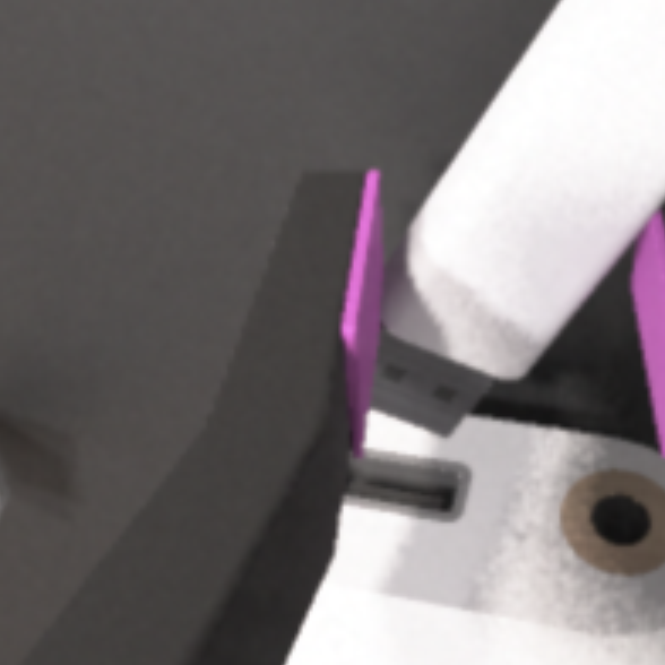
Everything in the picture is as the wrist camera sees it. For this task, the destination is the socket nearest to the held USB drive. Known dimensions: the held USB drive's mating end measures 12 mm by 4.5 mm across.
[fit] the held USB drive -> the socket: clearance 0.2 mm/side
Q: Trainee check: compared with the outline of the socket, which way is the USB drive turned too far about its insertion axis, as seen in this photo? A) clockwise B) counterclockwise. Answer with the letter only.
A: B
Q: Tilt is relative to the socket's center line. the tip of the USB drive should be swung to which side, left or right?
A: right
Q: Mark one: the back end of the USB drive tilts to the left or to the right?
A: right
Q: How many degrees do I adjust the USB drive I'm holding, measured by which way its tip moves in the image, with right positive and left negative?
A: 27.5°
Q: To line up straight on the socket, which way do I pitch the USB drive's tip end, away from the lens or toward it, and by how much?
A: Toward the lens, 8.7°
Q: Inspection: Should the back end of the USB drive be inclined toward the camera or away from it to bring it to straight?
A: The back end should be inclined 8.7° away from the camera.
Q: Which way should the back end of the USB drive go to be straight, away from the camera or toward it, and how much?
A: Away from the camera, 8.7 degrees.
